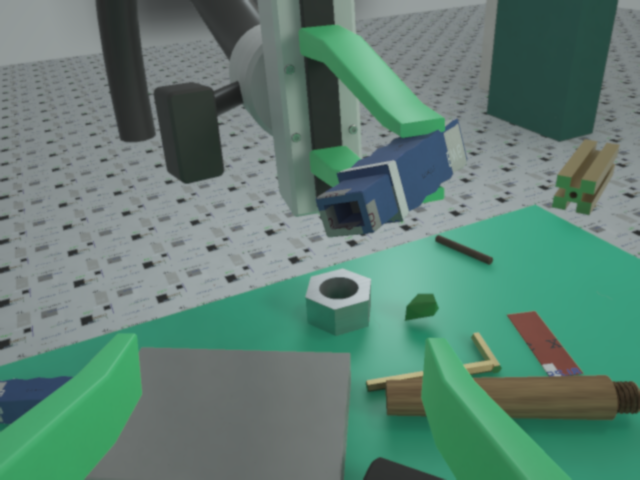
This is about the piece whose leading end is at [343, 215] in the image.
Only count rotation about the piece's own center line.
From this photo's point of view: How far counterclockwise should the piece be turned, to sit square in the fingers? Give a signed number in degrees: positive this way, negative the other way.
-15
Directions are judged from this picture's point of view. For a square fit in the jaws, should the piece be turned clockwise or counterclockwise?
Clockwise
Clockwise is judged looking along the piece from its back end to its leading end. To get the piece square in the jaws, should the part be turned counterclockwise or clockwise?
Counterclockwise
